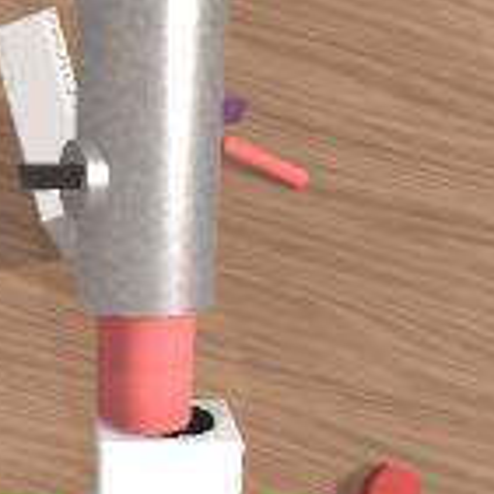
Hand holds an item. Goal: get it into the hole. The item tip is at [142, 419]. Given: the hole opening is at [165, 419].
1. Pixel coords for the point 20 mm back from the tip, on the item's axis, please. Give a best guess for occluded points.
[146, 218]

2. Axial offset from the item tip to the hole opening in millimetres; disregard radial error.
0.6 mm

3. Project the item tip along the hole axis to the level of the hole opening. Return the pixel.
[142, 424]

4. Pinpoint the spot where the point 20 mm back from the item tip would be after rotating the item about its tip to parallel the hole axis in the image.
[149, 218]

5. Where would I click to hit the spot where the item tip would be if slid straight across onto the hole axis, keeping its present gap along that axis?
[165, 413]

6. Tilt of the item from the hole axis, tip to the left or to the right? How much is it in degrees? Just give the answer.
1 degree right

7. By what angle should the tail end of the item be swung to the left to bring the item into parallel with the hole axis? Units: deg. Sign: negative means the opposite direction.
-1

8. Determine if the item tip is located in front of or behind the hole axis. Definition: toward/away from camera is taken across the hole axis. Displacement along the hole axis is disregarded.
In front

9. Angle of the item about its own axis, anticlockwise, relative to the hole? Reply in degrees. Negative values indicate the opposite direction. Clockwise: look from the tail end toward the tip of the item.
+25

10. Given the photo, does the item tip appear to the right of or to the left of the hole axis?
Left

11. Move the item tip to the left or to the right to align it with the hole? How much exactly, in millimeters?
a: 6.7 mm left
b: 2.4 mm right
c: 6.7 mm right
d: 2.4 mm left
b
